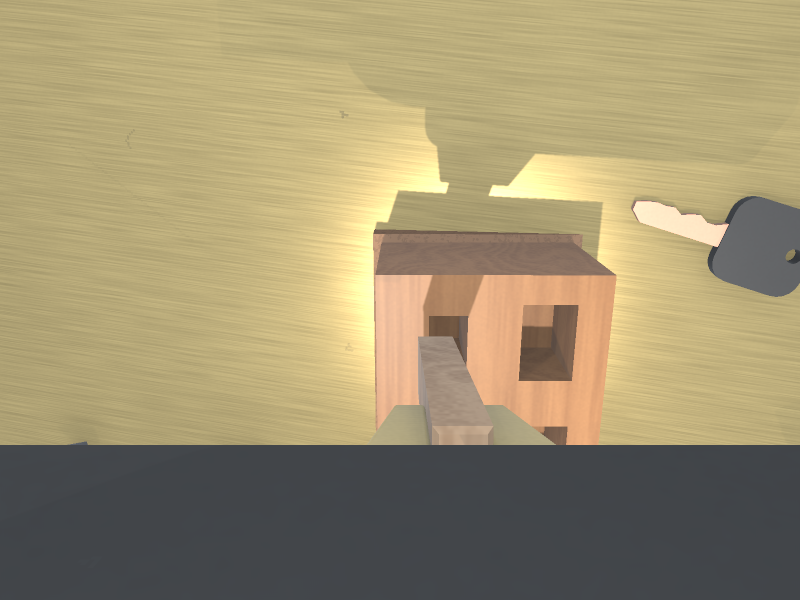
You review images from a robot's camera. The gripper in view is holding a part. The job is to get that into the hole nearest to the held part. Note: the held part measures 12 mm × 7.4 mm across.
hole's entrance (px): (448, 343)
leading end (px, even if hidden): (434, 362)
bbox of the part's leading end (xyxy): [421, 339, 448, 386]
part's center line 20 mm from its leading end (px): (441, 387)
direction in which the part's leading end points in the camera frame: [0.00, -0.13, 0.99]
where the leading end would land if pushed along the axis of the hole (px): (432, 344)
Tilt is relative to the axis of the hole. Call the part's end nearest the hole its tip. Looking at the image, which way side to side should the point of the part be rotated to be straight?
Right
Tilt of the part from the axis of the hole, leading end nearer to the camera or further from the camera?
further
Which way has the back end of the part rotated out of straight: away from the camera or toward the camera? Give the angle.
Toward the camera, 10°
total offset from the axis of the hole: 3.6 mm
